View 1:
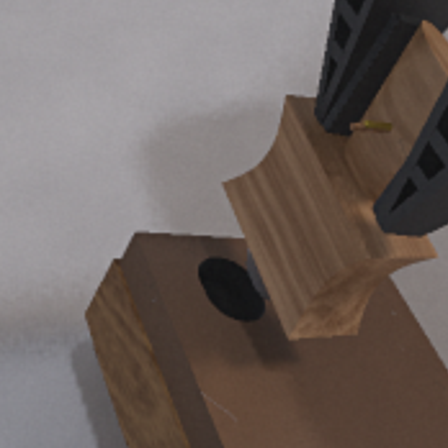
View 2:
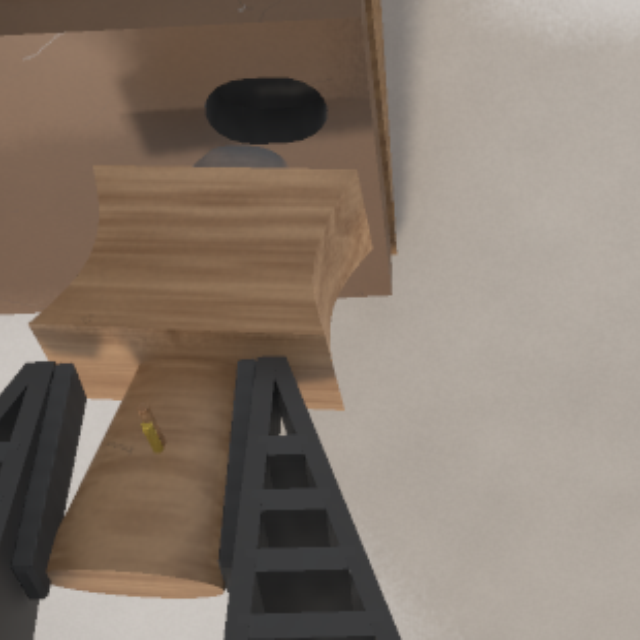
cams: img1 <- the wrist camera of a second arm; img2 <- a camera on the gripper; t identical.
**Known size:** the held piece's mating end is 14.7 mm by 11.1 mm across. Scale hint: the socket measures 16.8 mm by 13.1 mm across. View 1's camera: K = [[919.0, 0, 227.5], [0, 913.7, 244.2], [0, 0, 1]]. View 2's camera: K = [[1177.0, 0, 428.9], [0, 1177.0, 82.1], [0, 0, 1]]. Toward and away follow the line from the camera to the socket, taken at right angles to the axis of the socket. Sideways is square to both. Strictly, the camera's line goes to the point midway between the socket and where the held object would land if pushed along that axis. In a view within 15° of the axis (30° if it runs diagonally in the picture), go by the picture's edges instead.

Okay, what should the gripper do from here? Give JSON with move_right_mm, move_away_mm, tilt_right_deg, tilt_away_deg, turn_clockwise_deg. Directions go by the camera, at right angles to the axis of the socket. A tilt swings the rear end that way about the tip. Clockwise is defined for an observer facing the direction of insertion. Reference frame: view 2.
{"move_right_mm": 1.9, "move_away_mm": -4.5, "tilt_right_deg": 8, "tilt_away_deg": -1, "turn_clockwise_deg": 3}
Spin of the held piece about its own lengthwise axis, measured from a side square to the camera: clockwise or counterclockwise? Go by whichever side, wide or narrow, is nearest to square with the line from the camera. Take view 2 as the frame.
Counterclockwise
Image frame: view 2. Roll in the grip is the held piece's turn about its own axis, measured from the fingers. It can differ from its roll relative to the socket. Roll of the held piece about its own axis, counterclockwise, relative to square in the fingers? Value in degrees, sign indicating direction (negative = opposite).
6
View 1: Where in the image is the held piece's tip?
[269, 277]
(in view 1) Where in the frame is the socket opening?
[231, 288]
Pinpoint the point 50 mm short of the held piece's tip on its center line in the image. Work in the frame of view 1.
[428, 96]
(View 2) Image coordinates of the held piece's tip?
[246, 168]
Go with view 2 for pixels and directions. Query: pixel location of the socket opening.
[266, 111]
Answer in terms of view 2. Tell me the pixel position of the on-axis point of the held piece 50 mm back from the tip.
[145, 523]
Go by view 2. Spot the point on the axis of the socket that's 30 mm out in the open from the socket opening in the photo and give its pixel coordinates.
[249, 294]
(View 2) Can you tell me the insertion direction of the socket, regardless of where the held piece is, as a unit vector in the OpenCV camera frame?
[-0.03, -0.71, 0.71]
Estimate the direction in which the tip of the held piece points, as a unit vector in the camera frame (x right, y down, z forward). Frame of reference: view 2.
[0.10, -0.70, 0.71]
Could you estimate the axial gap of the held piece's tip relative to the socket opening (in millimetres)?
7 mm
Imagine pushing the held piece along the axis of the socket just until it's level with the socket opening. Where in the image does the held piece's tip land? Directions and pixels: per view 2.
[250, 132]
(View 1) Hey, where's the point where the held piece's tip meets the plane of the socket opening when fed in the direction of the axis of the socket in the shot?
[254, 299]
